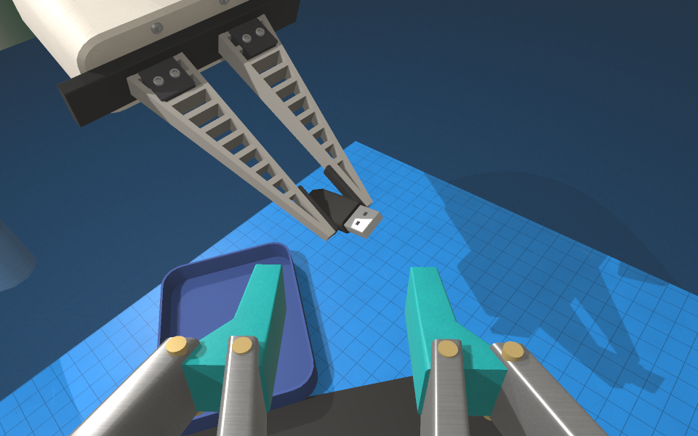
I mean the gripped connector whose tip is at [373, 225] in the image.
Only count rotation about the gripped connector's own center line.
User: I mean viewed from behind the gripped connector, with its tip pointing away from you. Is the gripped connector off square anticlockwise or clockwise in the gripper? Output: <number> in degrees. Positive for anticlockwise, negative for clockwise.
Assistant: -14

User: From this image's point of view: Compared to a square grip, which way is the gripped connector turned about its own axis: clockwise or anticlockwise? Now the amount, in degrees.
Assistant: anticlockwise, 14°

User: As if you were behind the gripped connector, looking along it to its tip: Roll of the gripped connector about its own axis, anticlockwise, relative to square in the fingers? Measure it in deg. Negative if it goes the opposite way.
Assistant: -14

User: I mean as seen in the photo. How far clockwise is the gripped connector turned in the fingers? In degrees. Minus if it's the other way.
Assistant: -14
